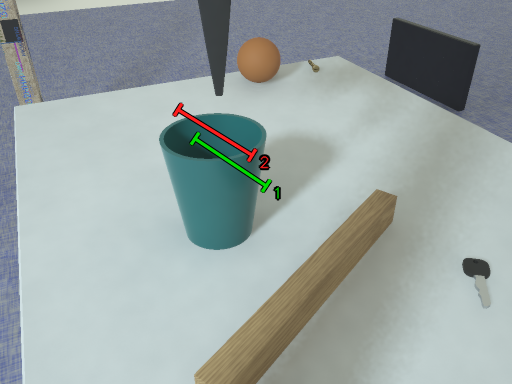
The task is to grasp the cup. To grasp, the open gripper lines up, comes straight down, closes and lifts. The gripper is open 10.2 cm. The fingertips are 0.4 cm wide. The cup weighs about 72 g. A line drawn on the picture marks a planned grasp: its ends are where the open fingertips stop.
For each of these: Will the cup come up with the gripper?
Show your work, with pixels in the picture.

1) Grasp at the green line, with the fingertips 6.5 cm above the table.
Open fingertips: (194, 138) and (266, 185)
Way in: clear.
The fingers overlap it by 2.8 cm from their tips.
Width at the pads: 8.1 cm
Once gripped, the pads press on it about 10° from head-on.
Weight: about 72 g
Center of mass: (216, 187), 1.4 cm horizontally from the middle of where it's gripped
The pads can hold that.
Answer: Yes
